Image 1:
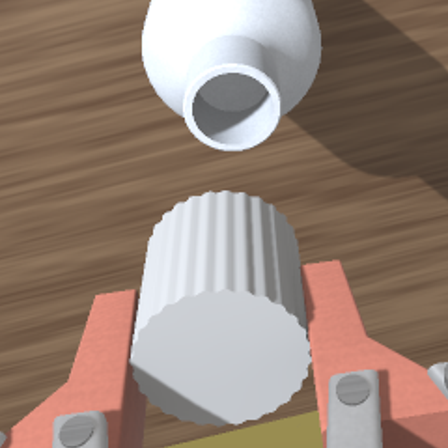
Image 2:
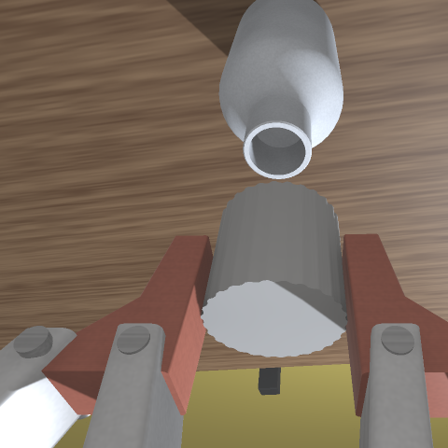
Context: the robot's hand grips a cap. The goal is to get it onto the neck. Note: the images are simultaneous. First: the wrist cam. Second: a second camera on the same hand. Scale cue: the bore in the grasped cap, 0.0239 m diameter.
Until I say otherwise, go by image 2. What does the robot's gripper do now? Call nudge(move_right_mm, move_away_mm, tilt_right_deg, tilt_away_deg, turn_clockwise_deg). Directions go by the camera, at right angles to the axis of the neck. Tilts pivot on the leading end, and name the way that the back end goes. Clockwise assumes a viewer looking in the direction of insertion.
nudge(-2.2, 8.0, 0, 0, 0)
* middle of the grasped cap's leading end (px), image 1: [223, 253]
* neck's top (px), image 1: [232, 109]
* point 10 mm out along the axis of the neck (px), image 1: [233, 130]
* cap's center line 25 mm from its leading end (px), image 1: [222, 356]
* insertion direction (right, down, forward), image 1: [-0.09, -0.41, 0.91]
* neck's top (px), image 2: [277, 152]
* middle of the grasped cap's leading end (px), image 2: [280, 227]
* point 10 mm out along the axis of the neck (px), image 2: [275, 170]
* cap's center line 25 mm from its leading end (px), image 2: [274, 319]
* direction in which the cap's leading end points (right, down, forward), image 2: [0.02, -0.71, 0.70]
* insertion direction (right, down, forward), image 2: [0.02, -0.71, 0.70]
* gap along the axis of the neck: 42.5 mm
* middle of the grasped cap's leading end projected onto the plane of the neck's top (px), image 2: [285, 131]
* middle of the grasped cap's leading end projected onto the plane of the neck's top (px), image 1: [224, 140]

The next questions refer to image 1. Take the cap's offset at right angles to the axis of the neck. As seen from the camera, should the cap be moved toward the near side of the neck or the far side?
near
